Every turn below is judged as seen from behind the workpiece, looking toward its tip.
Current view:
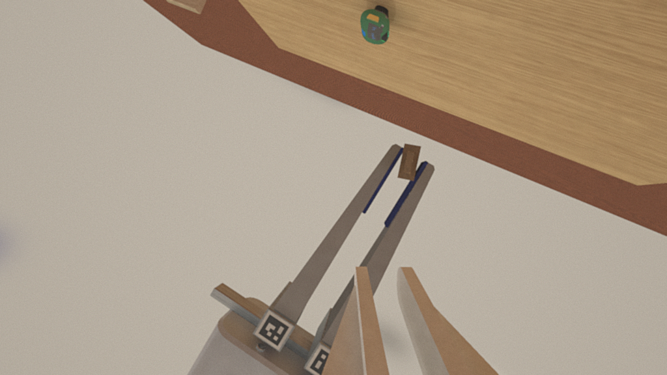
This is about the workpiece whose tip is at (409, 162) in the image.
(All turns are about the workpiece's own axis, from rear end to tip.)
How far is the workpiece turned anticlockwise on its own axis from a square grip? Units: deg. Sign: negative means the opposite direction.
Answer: -19.9

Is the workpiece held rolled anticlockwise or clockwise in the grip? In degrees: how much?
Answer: 19.9° clockwise
